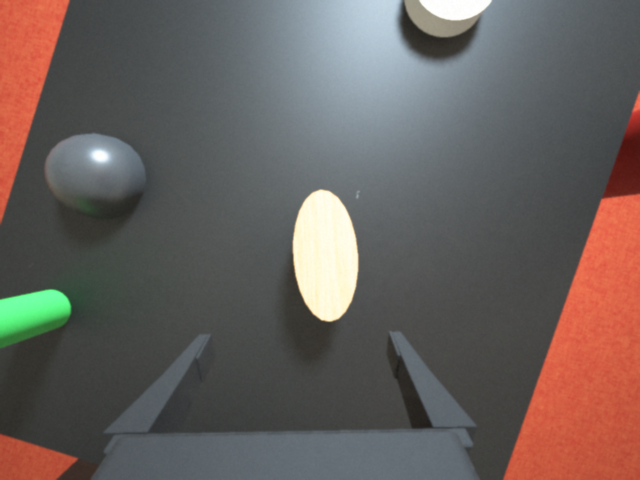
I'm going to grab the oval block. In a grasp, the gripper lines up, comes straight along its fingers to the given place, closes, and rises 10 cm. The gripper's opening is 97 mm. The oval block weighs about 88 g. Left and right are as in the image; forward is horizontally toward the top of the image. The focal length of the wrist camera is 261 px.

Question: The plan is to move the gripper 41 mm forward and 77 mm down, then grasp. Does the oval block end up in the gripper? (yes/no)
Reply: yes

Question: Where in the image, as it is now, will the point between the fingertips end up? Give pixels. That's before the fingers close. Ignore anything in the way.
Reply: (307, 258)

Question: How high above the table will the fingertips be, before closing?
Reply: 16 mm

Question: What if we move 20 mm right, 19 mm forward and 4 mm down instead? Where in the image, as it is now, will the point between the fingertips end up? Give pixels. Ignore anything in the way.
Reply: (336, 307)

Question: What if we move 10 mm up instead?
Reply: (299, 351)
